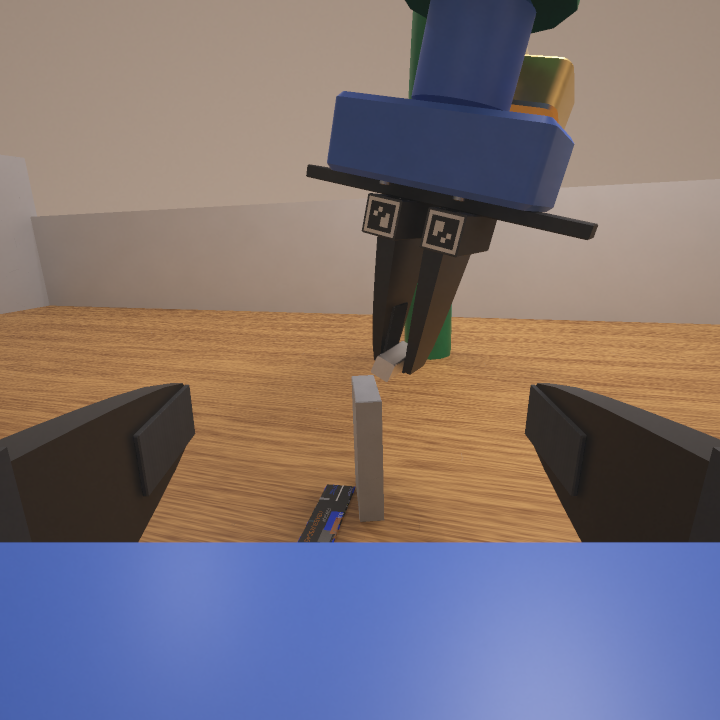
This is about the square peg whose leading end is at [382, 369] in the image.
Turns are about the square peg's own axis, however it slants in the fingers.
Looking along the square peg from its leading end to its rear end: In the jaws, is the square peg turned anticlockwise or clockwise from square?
Clockwise
